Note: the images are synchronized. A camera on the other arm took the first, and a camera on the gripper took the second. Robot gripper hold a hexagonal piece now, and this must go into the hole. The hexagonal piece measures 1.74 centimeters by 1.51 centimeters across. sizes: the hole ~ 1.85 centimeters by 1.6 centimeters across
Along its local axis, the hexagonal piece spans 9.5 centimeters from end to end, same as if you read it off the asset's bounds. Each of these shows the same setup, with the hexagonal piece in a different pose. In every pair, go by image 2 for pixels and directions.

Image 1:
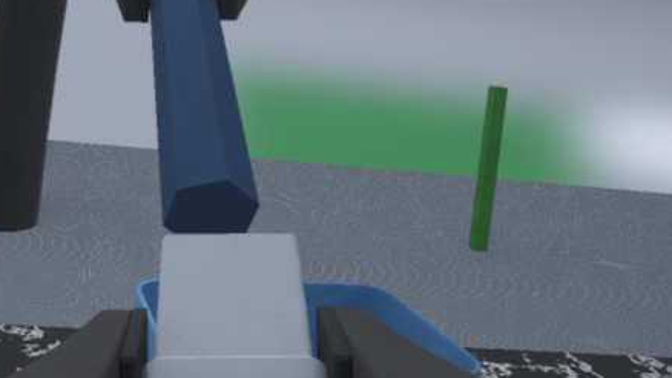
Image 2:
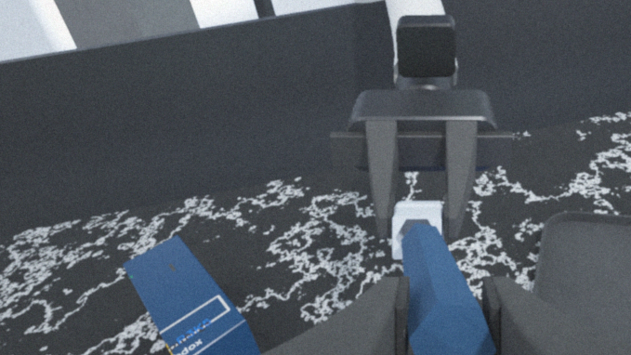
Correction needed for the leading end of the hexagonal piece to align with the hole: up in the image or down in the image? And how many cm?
0.07 cm down
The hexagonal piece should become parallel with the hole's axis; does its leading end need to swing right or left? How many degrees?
5° right
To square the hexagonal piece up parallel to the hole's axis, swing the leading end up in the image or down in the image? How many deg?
2° up
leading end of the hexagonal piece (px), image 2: [422, 243]
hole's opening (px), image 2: [416, 237]

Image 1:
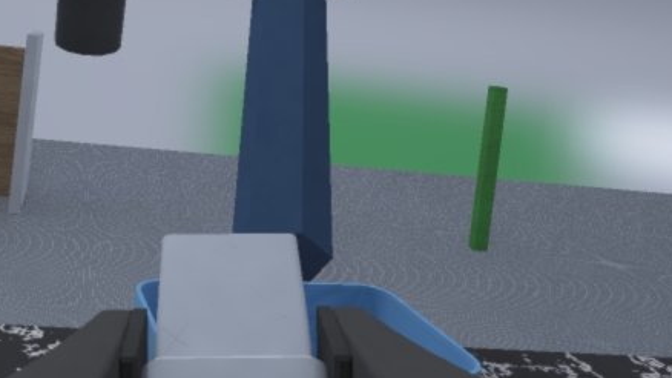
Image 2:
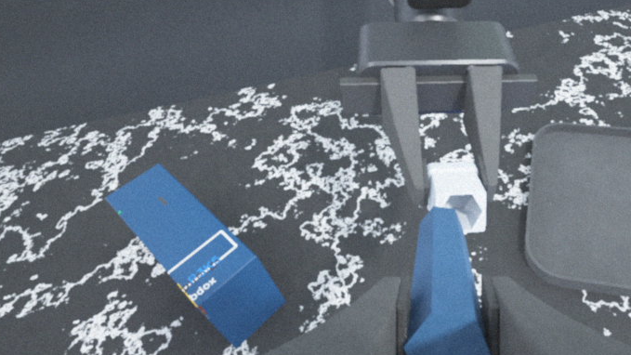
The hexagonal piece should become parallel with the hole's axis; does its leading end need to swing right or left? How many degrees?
2° left
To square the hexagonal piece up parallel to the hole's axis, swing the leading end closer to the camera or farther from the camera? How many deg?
14° closer
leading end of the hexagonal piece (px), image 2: [441, 226]
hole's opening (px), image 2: [460, 212]

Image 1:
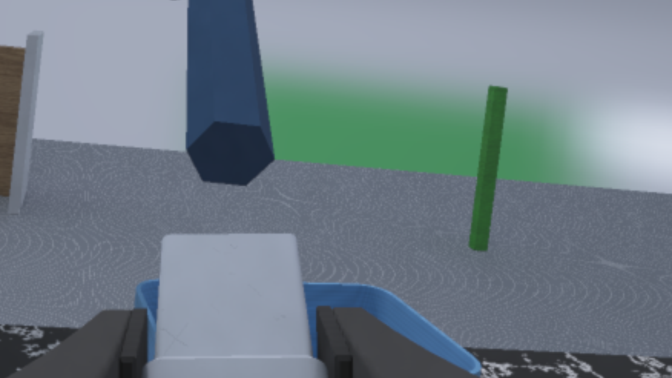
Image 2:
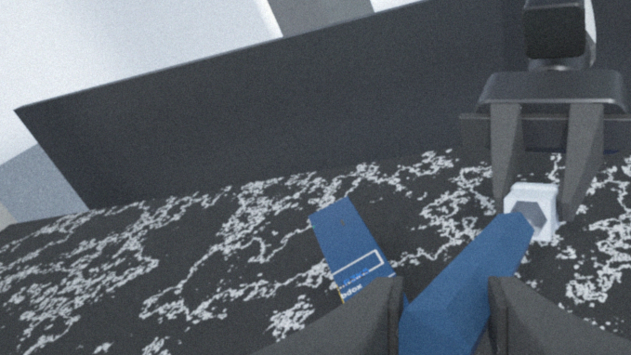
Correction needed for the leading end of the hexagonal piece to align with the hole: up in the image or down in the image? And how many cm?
0.17 cm down
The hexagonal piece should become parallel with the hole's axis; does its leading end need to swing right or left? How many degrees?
1° right
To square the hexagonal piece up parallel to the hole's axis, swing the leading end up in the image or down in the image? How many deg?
2° up
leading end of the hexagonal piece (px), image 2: [512, 231]
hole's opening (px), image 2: [527, 218]

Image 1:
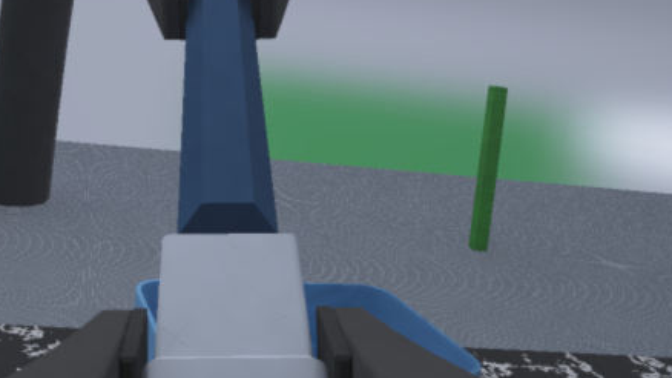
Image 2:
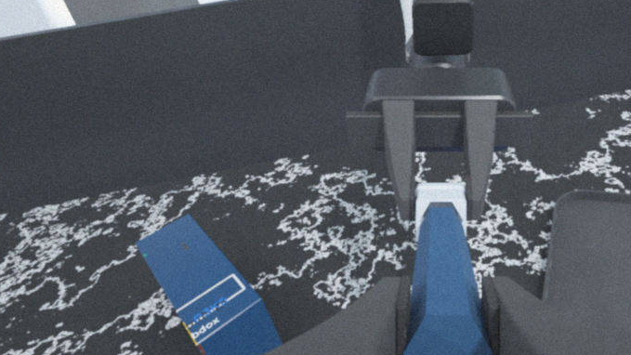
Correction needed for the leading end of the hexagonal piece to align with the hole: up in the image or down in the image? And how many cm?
0.00 cm
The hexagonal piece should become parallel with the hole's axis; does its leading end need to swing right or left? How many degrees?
0°
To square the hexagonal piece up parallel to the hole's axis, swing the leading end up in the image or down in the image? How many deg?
0°
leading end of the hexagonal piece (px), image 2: [441, 226]
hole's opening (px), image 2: [441, 220]

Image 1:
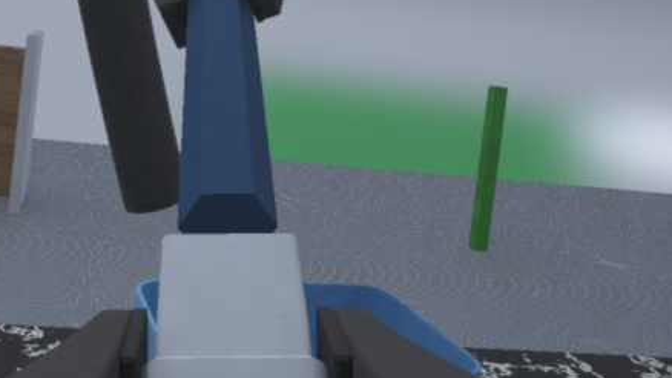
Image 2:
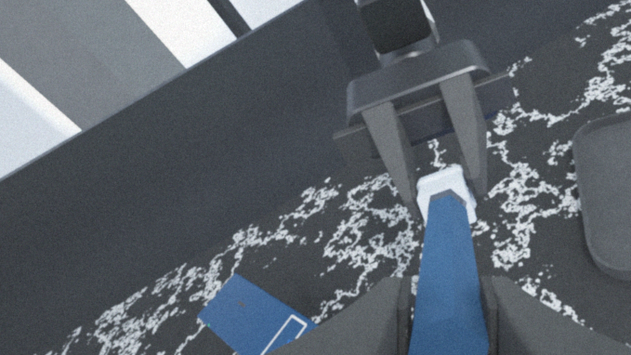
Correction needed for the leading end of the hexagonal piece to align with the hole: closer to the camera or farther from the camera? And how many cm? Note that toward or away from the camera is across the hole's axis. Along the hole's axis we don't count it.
0.03 cm farther
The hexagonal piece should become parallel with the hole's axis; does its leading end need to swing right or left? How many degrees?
0°
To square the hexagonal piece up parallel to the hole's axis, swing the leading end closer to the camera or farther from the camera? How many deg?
0°
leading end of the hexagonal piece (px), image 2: [446, 215]
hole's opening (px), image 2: [446, 209]
